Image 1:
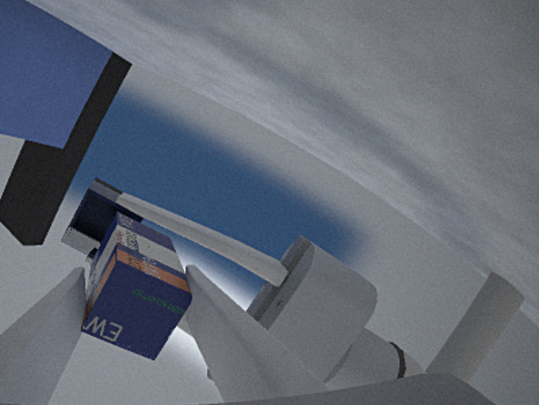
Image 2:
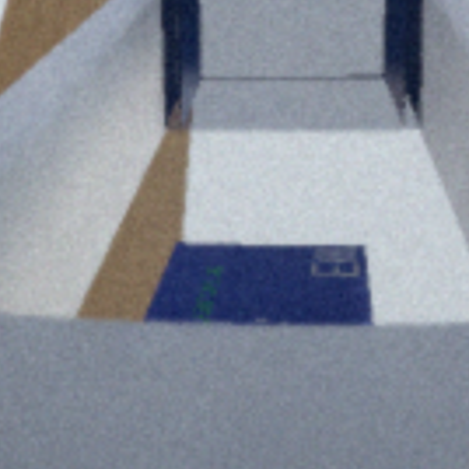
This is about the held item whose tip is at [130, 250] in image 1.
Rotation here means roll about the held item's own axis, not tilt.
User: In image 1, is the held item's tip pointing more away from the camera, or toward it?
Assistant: Away
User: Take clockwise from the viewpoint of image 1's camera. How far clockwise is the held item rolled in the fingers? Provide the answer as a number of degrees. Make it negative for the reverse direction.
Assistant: 28.7
